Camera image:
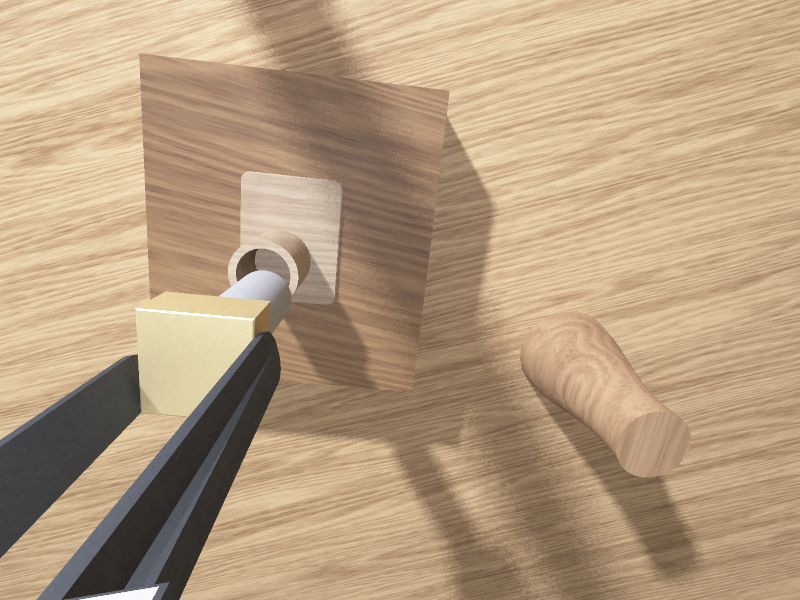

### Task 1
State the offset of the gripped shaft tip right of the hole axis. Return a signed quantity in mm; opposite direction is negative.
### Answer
2

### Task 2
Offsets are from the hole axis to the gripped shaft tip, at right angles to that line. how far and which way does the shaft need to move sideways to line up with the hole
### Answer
2 mm left

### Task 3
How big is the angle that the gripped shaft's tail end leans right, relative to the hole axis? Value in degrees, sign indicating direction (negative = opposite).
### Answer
0

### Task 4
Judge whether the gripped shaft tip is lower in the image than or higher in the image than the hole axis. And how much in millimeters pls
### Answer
Lower, 9 mm

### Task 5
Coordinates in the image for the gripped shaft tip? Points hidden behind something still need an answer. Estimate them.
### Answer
(265, 296)

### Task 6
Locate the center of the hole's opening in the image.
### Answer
(263, 275)

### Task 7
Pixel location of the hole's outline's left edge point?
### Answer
(236, 275)

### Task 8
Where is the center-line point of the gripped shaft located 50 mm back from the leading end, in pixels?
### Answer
(233, 329)

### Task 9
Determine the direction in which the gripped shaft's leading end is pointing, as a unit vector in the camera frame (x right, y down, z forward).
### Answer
[-0.03, -0.27, 0.96]

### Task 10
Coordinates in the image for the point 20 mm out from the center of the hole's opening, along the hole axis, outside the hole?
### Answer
(252, 284)

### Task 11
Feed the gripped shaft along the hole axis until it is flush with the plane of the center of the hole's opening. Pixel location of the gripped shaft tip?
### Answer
(268, 292)
